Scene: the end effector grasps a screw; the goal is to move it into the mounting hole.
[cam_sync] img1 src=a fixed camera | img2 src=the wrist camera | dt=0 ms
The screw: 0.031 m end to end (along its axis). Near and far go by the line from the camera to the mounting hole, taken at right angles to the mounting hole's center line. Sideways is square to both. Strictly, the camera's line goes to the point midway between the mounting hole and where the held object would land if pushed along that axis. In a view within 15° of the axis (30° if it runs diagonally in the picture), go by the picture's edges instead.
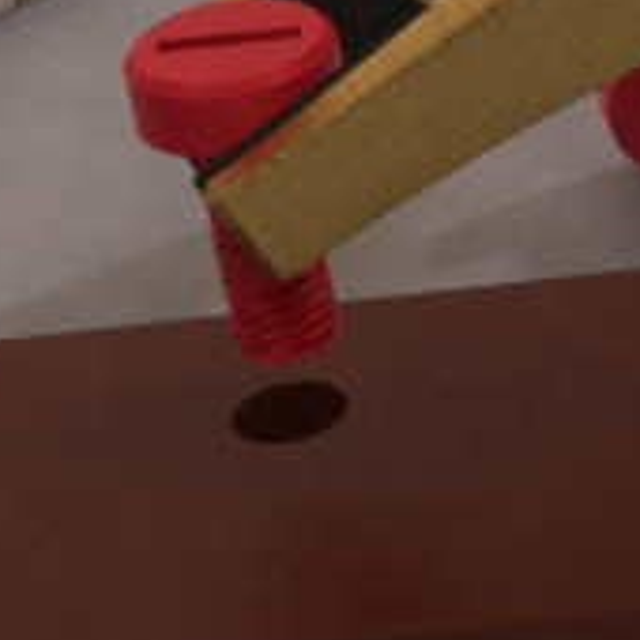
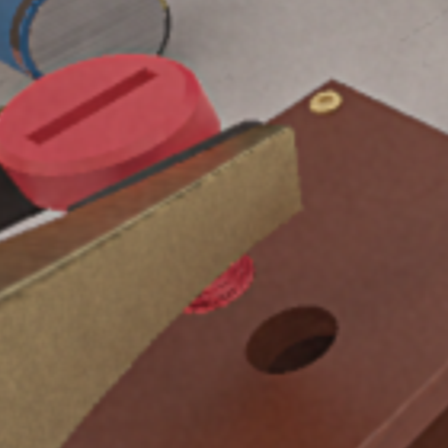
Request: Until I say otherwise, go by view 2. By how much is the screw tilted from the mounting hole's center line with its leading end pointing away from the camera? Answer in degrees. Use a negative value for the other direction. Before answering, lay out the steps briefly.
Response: Leading end at (212, 283)
30 mm back along its center line: (99, 113)
If it were straight, that would be at (101, 112)
The difference has a component of 0.0 px further from the camera
At about 5.66 px/mm, that's 0.0 / 5.66 = 0.0 mm
Its back end leans asin(0.0 / 30) = 0° that way
Answer: 0
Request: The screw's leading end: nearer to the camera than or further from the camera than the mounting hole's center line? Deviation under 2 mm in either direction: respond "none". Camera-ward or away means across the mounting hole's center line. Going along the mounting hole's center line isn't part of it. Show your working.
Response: View 2: leading end at (212, 283), mounting hole at (292, 338)
View 1: leading end at (288, 337), mounting hole at (289, 412)
Let g be the gap along the axis, d the offset away from view 2's camera, and s the offset to the right in view 2
s ≈ -4.1 mm
In view 2 it looks 11.0 mm out along the axis: 0.67 g + 0.74 d + 0.01 s = 11.0
In view 1 it looks 6.8 mm out along the axis: 0.86 g - 0.44 d + 0.26 s = 6.8
Solving: g = 11.5 mm, d = 4.5 mm
Answer: further
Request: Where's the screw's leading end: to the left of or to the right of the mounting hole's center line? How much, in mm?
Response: 4.1 mm left
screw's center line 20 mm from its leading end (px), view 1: (250, 150)
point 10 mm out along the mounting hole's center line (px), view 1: (270, 323)
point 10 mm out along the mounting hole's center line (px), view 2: (265, 294)
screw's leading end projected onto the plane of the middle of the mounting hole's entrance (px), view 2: (246, 335)
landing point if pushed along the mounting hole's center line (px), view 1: (309, 440)
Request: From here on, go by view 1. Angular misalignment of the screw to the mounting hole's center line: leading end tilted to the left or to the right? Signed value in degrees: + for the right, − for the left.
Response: 0
